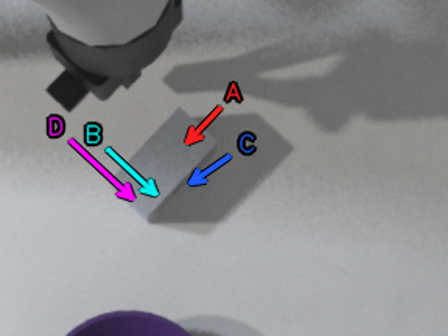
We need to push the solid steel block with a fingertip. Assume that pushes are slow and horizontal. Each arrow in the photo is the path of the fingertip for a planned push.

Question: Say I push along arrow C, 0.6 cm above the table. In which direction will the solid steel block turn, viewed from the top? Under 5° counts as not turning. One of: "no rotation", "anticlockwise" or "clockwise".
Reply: no rotation
